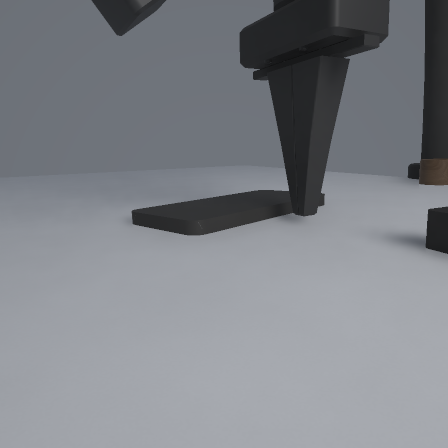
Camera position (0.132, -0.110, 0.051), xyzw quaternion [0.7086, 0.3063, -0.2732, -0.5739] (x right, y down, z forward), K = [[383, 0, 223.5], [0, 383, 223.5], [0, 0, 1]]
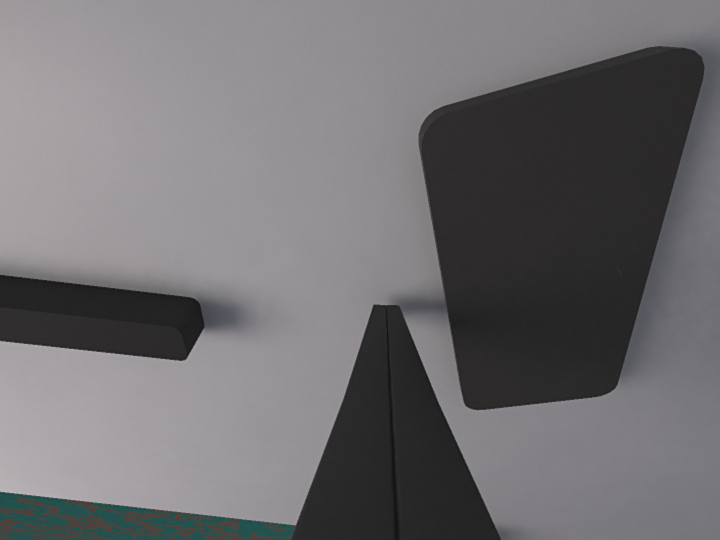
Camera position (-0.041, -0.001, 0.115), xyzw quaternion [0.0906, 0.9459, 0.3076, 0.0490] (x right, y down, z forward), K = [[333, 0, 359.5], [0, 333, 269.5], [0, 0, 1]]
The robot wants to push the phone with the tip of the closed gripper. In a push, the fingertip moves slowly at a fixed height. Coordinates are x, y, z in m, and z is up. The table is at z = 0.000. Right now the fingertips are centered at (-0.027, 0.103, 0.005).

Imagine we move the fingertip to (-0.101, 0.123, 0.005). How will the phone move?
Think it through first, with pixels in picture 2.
The push goes from (385, 312) to (554, 324).
In picture 2, it goes mostly right.
The center of mass is at (538, 288).
The push's line passes below the center of mass.
Pushing right, below the center of mass, turns it counterclockwise.
Answer: It slides, and turns counterclockwise by about 30° (seen from above).
